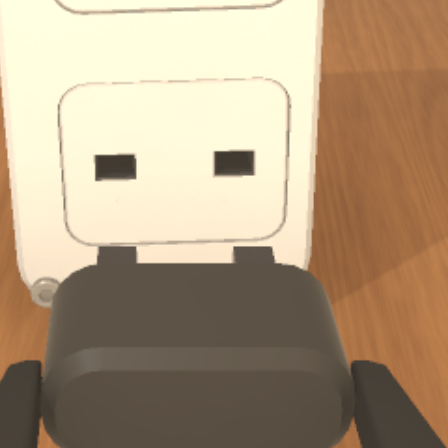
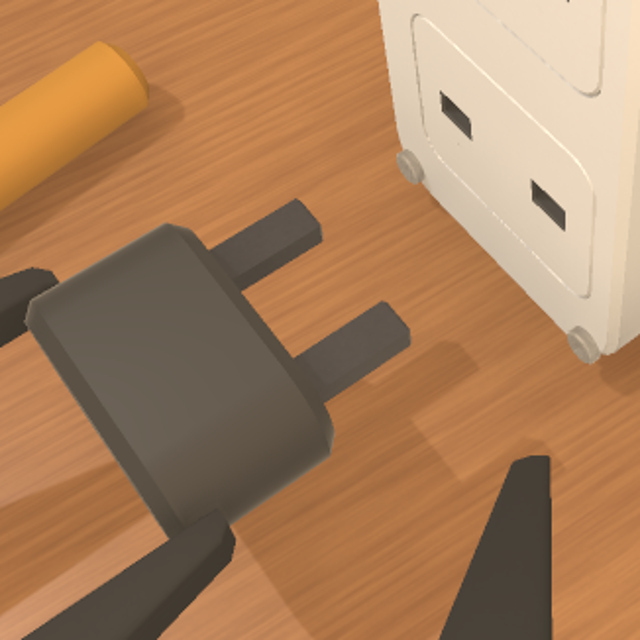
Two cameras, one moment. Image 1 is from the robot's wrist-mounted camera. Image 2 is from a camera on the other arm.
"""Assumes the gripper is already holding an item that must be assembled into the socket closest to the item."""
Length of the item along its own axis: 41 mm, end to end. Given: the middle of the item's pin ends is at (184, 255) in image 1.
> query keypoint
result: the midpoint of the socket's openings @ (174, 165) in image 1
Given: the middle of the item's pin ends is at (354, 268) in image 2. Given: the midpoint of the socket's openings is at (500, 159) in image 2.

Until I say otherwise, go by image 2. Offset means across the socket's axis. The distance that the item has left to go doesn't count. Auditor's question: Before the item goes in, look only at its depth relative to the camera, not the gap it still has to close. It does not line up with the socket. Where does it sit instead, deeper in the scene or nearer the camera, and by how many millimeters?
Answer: Deeper in the scene, 2 mm

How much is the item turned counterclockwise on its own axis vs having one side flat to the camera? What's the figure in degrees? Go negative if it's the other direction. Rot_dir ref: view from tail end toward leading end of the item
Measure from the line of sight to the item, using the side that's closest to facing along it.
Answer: 30
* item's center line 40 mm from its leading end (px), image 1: (198, 413)

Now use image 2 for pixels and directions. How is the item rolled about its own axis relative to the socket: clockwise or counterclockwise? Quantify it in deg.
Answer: clockwise, 2°
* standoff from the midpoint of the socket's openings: 27 mm
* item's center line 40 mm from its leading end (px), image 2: (102, 427)
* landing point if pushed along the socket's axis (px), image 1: (176, 179)

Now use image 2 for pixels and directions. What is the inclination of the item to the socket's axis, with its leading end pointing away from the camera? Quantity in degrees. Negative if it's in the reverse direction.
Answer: 0
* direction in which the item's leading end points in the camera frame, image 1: [0.00, -0.45, 0.90]
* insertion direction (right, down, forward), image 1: [-0.01, -0.45, 0.89]
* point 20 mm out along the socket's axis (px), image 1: (180, 218)
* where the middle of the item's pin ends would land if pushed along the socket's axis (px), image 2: (502, 172)

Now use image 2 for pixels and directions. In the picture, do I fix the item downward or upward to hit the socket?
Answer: Fix it upward in the picture.

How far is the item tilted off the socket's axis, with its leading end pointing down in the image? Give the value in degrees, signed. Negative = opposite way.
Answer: 1
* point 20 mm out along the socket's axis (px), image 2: (391, 229)
